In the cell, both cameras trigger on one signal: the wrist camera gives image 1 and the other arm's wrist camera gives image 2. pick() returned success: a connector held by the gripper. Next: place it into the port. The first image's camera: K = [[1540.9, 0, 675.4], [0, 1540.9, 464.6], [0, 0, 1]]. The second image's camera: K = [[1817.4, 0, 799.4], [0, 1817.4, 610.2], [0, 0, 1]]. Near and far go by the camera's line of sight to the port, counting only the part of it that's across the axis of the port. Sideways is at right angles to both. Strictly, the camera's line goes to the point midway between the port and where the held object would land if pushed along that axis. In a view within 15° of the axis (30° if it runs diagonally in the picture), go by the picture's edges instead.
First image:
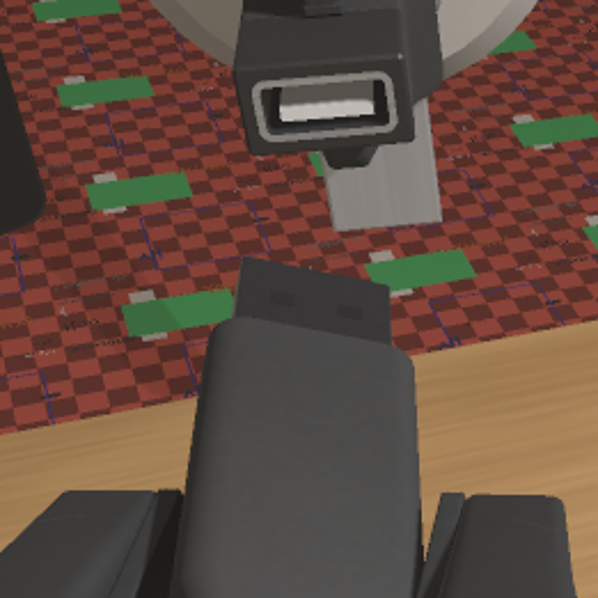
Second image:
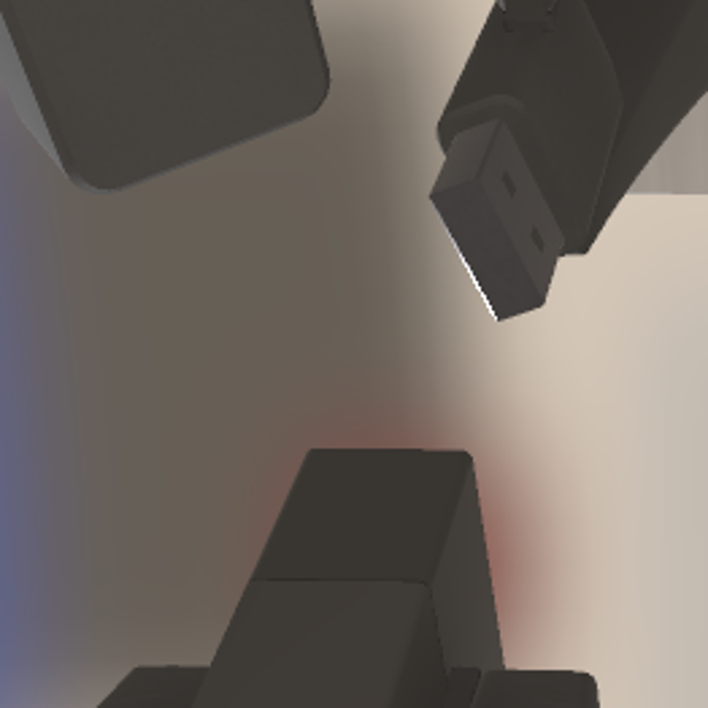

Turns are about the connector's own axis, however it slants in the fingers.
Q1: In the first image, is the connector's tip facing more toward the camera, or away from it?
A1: Away
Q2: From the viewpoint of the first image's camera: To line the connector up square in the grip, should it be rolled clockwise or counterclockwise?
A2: Counterclockwise
